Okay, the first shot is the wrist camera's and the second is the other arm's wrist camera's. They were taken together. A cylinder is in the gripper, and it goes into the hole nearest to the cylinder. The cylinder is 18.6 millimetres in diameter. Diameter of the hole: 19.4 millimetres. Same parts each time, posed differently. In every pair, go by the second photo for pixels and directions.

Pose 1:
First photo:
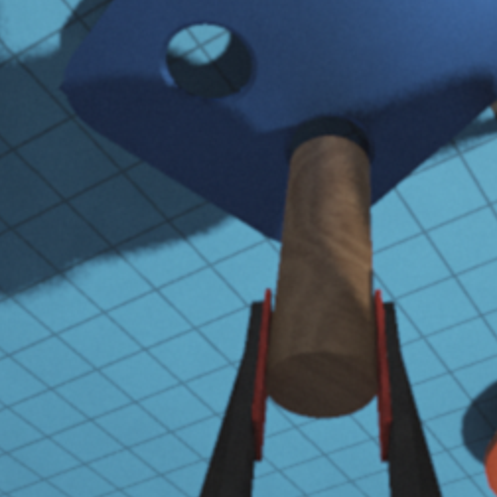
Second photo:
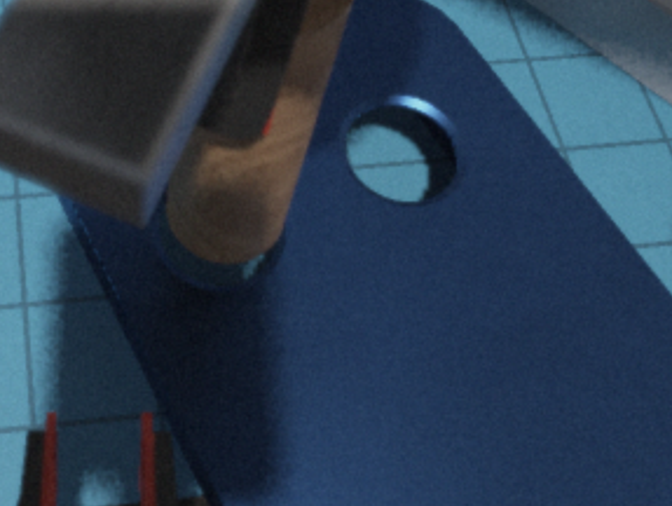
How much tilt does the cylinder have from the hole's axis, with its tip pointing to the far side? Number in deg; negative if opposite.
-2

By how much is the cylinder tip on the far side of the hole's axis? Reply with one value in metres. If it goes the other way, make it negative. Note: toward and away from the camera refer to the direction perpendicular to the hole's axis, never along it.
-0.0001

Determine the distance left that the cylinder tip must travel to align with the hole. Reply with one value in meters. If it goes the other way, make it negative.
0.0002

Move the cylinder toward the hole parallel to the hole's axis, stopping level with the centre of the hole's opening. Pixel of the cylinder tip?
[220, 228]

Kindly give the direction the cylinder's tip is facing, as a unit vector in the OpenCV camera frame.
[0.00, 0.56, 0.83]

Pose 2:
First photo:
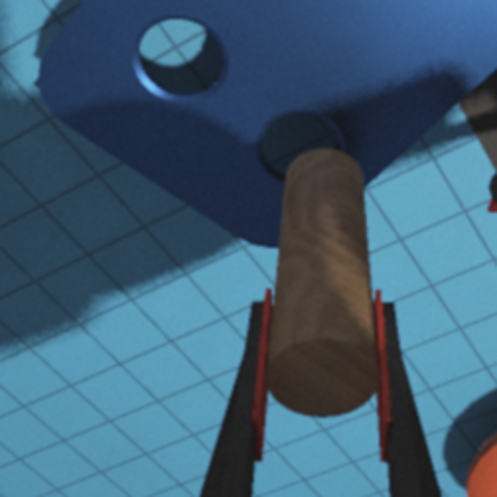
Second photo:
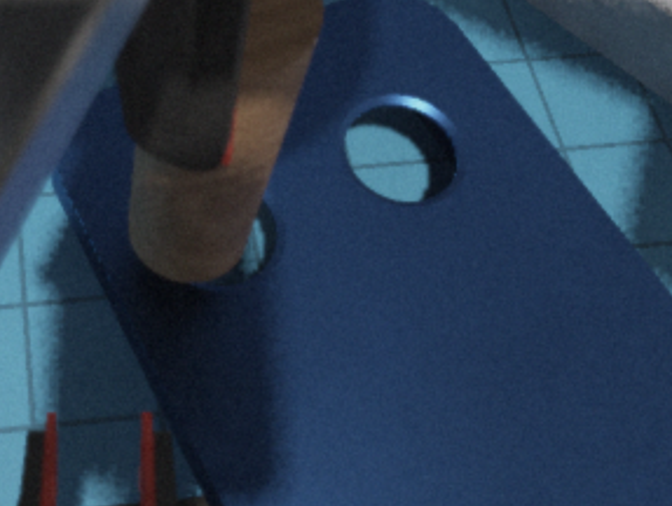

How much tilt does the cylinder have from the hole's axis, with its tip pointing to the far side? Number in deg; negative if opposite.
0

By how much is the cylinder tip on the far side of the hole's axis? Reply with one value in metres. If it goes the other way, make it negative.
-0.0052

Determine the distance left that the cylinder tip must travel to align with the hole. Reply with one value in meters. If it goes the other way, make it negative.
-0.0047

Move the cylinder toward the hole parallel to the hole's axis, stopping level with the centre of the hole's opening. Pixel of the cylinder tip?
[183, 248]

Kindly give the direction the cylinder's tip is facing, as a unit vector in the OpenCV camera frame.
[-0.03, 0.52, 0.85]

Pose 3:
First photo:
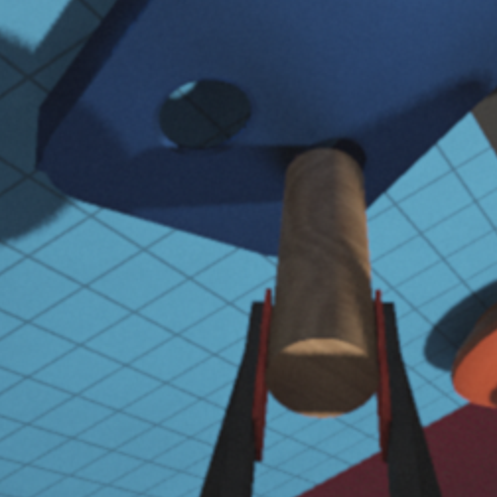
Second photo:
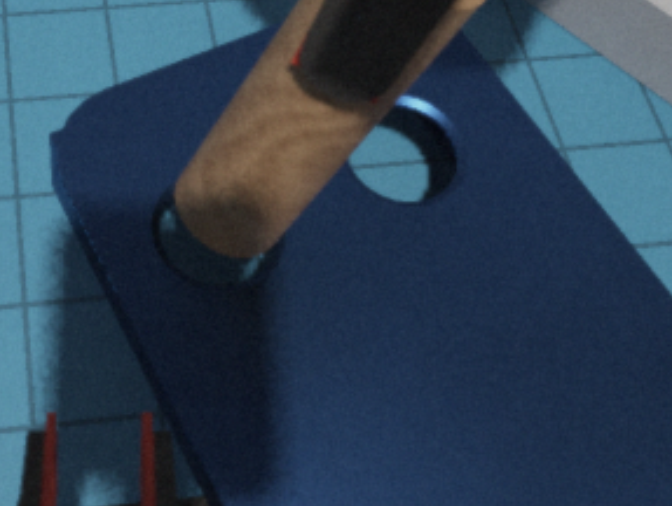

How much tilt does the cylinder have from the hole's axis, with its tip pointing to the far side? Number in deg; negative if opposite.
-15

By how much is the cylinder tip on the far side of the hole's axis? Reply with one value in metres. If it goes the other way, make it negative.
0.0022

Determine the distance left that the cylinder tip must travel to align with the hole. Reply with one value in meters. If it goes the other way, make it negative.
0.0005

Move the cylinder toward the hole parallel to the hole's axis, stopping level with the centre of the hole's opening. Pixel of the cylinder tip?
[225, 217]

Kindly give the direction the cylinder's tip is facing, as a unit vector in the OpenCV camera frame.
[-0.34, 0.62, 0.71]

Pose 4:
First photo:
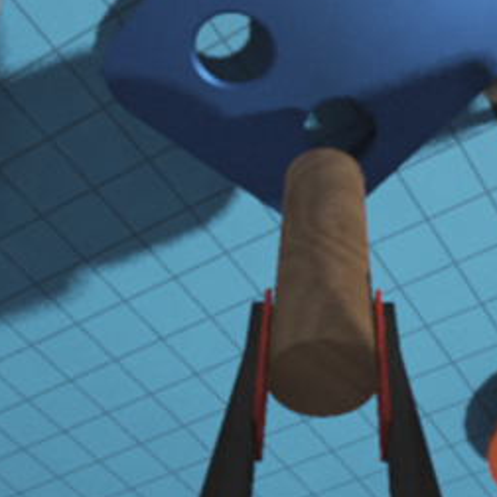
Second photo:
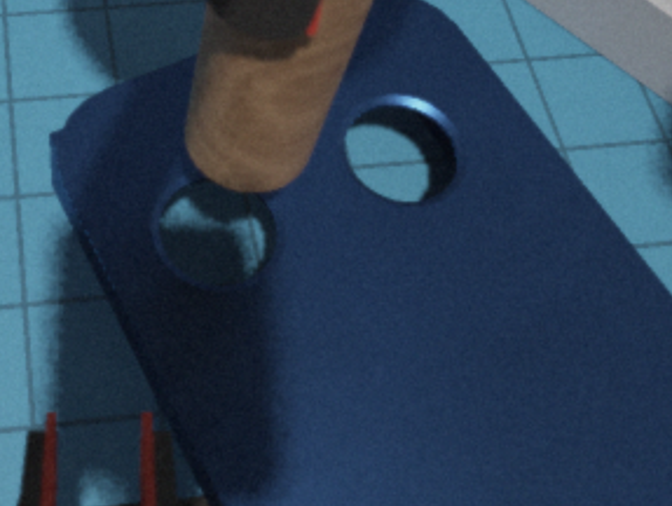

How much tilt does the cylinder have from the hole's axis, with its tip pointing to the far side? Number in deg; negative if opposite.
0

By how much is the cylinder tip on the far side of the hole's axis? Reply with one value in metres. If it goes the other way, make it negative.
0.0042

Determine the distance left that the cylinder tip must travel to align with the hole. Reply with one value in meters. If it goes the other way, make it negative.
0.0006

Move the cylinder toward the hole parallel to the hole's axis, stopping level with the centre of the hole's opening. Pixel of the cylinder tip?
[228, 206]

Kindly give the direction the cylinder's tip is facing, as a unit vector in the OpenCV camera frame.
[-0.03, 0.52, 0.85]

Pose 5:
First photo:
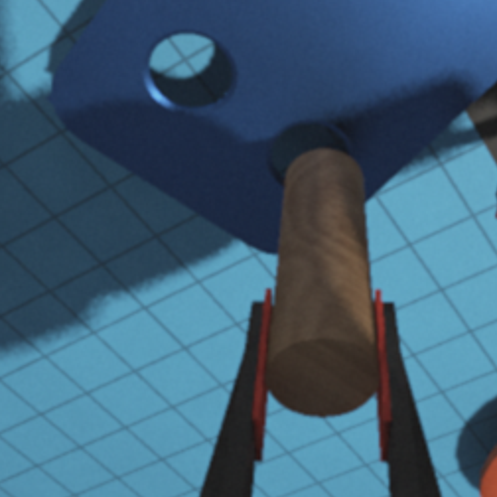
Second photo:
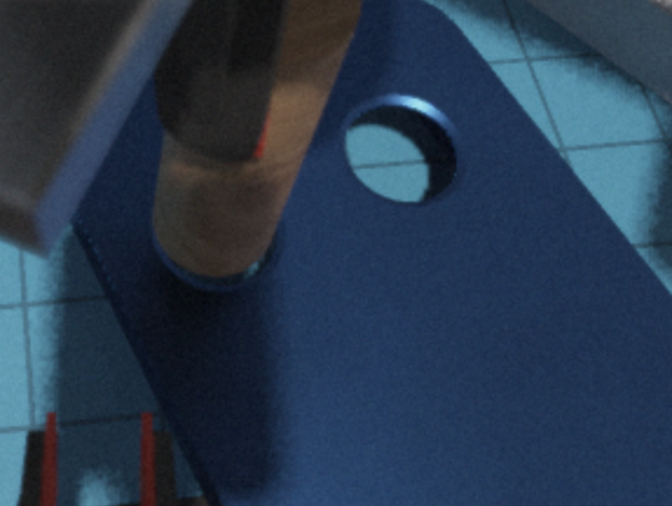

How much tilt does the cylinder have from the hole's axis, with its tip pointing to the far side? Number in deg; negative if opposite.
0

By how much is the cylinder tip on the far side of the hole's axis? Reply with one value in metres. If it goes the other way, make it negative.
-0.0035

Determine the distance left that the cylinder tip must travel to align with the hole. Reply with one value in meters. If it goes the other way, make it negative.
-0.0012

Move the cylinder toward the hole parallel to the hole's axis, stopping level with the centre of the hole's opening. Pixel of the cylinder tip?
[206, 244]

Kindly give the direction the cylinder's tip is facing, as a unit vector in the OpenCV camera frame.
[-0.03, 0.52, 0.85]
